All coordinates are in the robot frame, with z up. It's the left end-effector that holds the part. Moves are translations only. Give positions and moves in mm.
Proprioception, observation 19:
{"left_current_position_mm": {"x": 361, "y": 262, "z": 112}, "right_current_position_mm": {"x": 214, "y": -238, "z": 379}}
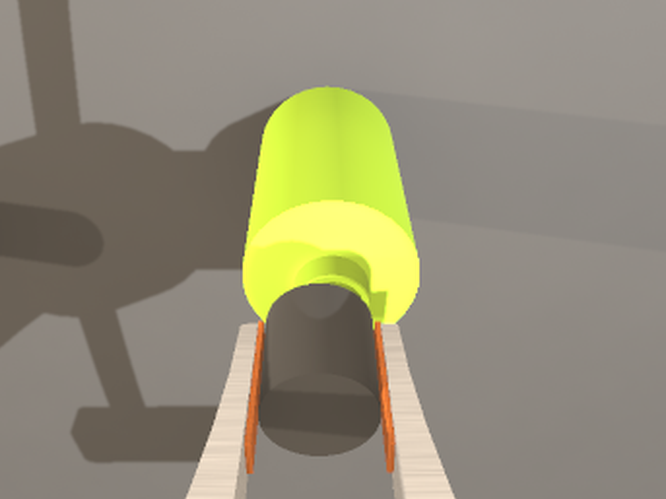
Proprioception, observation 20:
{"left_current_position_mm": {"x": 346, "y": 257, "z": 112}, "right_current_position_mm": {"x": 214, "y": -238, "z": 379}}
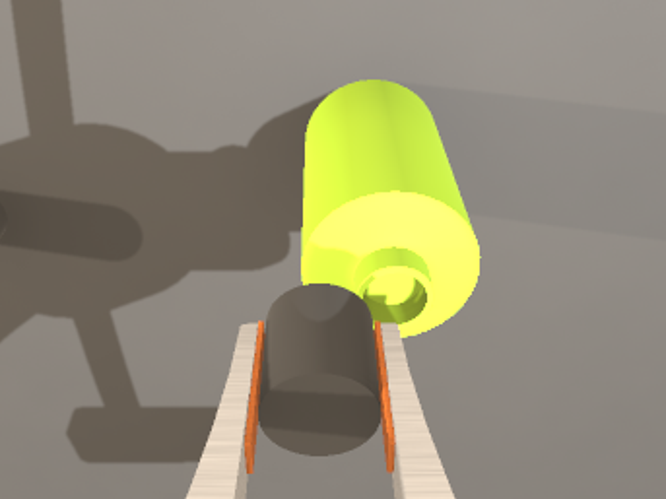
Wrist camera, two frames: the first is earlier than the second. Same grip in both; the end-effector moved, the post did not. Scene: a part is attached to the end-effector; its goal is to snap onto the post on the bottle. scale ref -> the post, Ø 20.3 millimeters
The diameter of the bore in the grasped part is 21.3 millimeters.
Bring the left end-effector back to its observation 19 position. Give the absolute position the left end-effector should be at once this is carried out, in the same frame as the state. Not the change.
{"x": 361, "y": 262, "z": 112}
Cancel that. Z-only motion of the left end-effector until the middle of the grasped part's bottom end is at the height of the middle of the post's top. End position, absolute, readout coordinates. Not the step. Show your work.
Now at {"x": 346, "y": 257, "z": 112}
Move by {"x": 0, "y": 0, "z": -11}
x: 346 + 0 = 346
y: 257 + 0 = 257
z: 112 - 11 = 101
=> {"x": 346, "y": 257, "z": 101}
